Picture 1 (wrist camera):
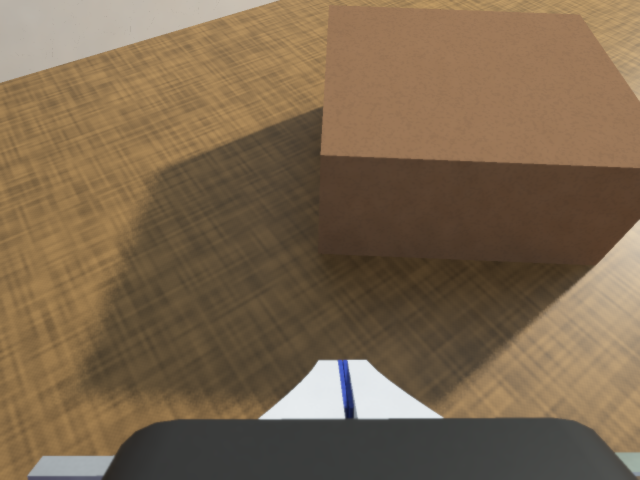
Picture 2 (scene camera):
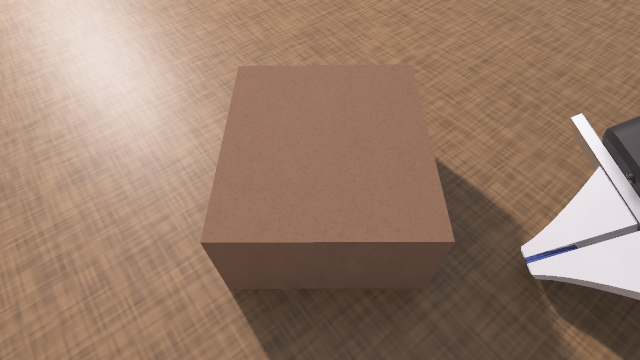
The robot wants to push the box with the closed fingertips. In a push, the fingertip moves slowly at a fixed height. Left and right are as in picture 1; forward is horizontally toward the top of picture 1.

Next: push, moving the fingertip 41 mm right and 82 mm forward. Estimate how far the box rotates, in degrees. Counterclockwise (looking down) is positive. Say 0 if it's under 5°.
0
